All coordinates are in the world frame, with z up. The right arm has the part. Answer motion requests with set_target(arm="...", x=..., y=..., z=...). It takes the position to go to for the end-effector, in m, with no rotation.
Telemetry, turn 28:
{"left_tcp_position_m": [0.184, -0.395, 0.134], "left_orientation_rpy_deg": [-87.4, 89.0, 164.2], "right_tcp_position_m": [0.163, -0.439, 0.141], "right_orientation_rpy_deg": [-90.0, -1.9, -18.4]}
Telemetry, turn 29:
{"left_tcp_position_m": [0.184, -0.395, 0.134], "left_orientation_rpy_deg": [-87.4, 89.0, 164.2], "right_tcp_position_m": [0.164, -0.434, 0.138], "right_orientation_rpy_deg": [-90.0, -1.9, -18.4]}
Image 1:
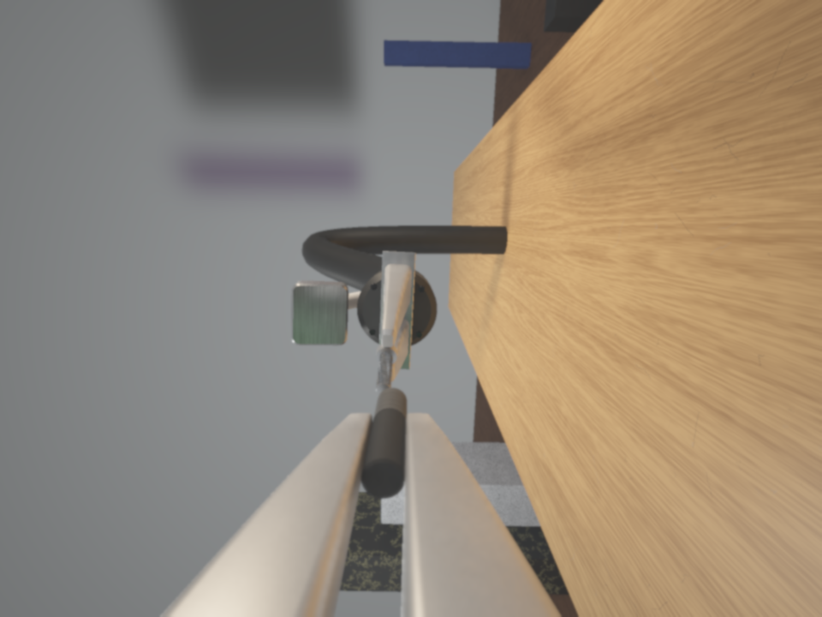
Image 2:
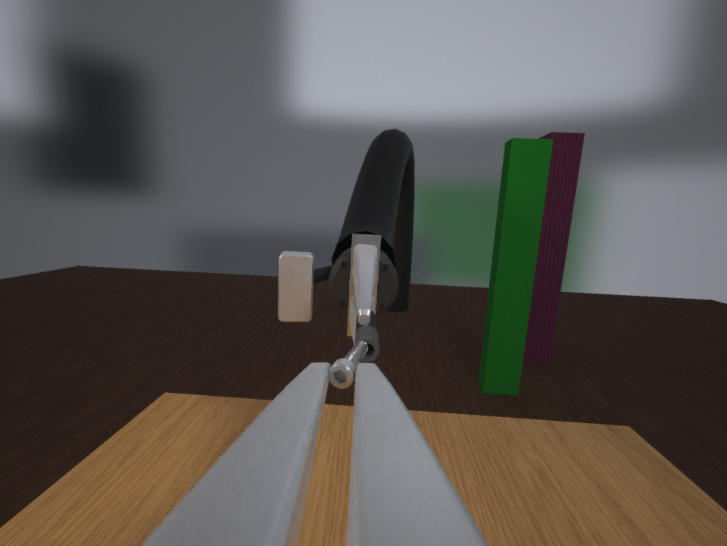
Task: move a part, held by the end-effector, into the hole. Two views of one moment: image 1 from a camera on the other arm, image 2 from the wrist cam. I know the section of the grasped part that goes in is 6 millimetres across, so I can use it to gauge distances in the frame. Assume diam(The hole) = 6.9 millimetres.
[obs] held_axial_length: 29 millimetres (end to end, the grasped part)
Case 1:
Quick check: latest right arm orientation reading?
[-90.0, -1.9, -18.4]
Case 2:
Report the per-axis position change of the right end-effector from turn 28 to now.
[0.001, 0.005, -0.003]
